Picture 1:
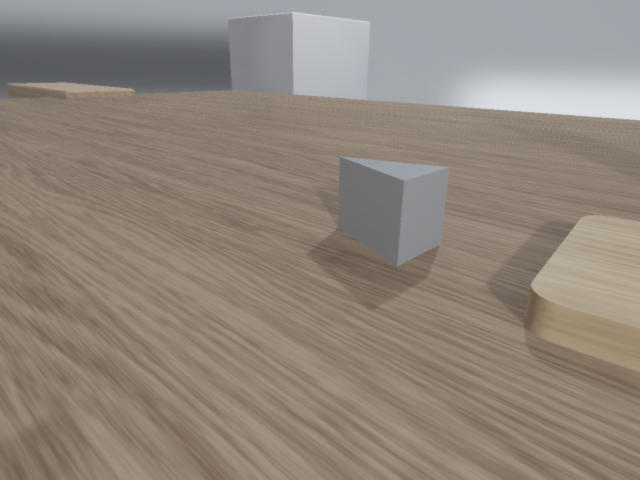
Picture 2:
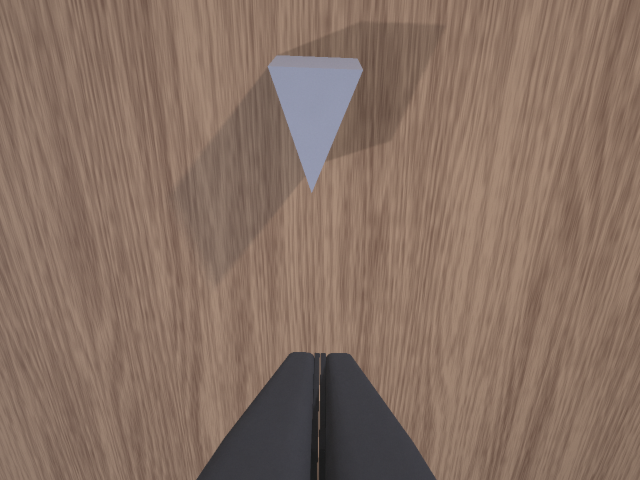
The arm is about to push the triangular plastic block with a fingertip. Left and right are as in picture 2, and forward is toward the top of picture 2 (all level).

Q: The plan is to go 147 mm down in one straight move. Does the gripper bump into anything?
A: Yes
